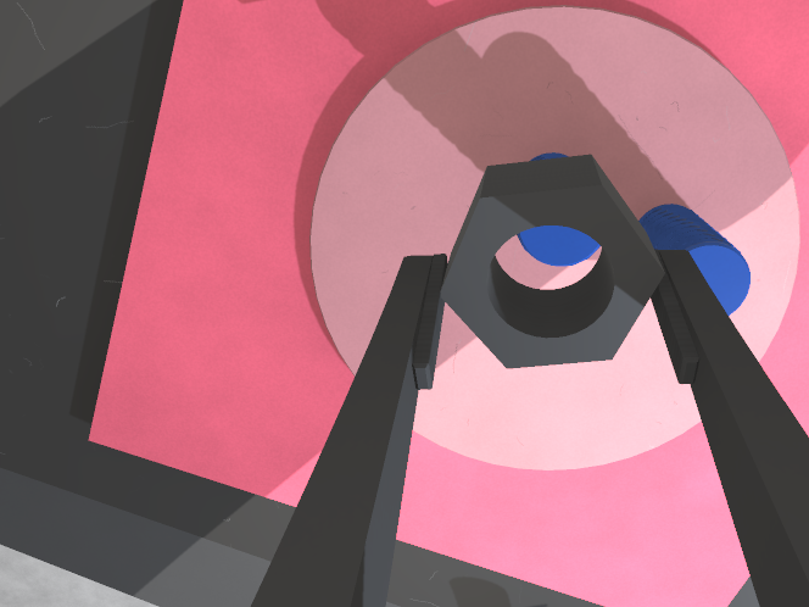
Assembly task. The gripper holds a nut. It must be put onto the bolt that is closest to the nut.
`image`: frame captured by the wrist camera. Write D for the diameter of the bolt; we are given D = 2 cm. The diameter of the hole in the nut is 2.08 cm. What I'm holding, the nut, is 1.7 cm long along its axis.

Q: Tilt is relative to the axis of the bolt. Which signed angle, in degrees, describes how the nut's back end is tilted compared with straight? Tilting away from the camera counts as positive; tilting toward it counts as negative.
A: +6.2°

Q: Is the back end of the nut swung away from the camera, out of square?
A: Yes

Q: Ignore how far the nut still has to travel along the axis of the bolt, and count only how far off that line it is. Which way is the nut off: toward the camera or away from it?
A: Toward the camera, 1.0 mm.

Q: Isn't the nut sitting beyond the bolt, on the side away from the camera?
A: No

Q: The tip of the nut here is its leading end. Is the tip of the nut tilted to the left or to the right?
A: The tip is tilted to the right.

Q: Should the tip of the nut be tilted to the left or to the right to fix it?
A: The tip should be tilted to the left.

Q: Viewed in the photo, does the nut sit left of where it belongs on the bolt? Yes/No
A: Yes
